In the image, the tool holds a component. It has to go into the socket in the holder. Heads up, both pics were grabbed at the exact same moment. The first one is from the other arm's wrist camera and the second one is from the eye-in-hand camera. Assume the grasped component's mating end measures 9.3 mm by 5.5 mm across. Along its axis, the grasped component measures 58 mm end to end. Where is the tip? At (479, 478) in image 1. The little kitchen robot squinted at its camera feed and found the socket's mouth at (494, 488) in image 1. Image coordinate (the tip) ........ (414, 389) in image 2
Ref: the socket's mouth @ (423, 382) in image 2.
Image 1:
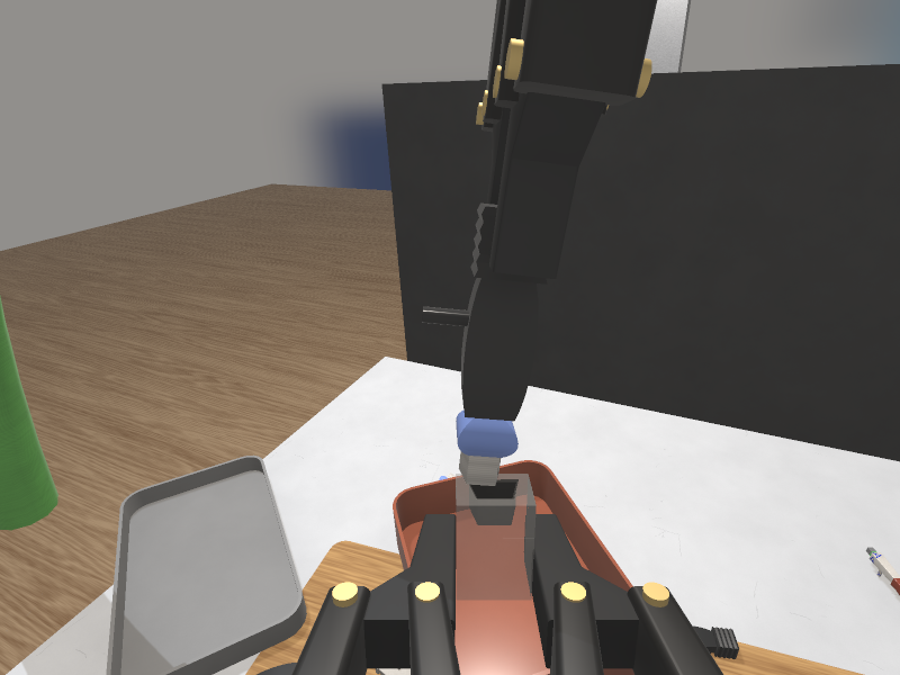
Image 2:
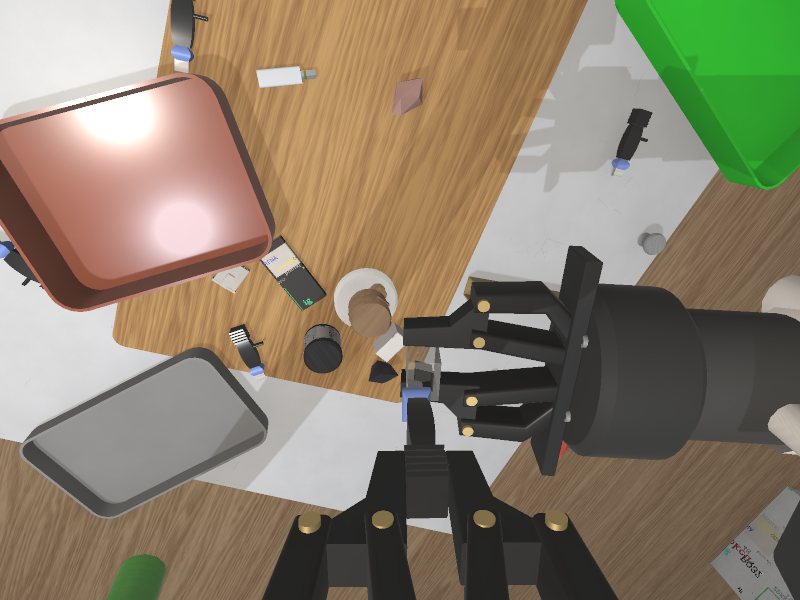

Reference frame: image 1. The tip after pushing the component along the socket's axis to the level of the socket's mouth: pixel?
(479, 480)

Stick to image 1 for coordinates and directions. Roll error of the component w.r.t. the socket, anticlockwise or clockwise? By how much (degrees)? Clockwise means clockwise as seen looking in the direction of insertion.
Anticlockwise, 1.8°

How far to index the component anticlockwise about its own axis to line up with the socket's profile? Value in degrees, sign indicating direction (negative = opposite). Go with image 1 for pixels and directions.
-1.8

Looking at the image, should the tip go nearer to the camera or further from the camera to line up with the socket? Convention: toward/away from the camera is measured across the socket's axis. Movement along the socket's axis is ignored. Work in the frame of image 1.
Nearer

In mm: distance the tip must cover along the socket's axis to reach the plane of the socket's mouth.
0.6 mm

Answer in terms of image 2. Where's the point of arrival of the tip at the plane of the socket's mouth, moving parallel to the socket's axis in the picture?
(414, 388)

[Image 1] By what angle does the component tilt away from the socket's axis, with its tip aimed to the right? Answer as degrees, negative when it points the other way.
-6.1

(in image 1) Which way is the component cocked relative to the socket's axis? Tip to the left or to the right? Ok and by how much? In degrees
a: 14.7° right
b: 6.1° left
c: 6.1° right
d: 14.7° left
b

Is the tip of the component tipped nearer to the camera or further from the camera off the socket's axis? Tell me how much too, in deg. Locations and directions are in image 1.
Further, 0.8°

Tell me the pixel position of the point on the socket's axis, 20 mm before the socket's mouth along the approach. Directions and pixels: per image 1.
(495, 403)

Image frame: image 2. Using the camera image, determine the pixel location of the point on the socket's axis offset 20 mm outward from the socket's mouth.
(426, 414)

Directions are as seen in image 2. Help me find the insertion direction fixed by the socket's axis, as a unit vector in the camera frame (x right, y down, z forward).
[-0.02, -0.39, 0.92]

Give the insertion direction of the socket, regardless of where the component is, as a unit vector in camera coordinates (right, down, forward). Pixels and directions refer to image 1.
[0.00, 0.96, 0.29]

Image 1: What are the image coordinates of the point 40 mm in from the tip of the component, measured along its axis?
(503, 303)
